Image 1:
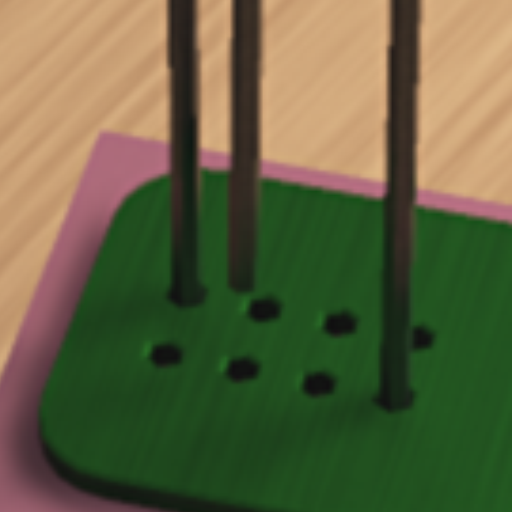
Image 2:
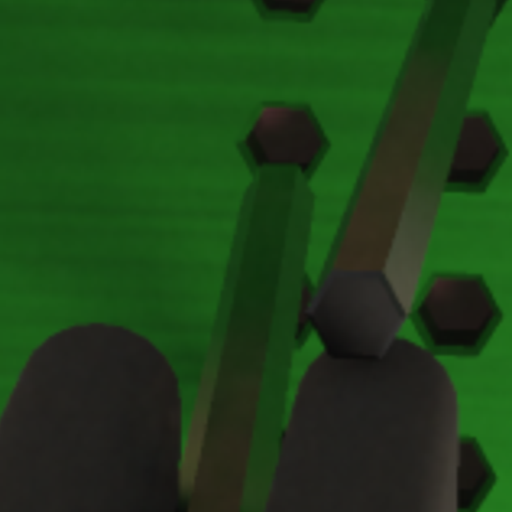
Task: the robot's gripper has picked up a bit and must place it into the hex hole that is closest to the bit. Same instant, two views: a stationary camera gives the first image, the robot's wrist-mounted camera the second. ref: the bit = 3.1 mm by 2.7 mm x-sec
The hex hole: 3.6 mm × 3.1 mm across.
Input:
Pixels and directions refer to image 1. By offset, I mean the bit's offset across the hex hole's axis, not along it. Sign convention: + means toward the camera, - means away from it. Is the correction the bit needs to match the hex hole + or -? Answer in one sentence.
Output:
The correction is +.

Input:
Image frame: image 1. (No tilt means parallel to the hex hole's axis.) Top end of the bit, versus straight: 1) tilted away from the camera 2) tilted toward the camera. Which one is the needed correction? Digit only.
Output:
2

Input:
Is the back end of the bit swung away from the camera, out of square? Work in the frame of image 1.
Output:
Yes
